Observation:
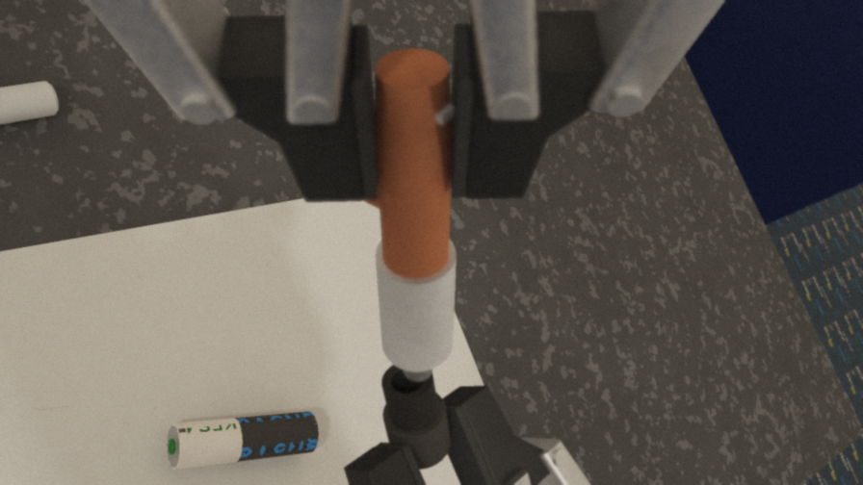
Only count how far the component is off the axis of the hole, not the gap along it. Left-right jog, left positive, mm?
2.8 mm

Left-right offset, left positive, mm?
-2.8 mm

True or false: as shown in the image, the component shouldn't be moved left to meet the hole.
False

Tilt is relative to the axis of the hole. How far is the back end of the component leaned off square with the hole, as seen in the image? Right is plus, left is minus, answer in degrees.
5°

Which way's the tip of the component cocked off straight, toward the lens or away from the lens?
Away
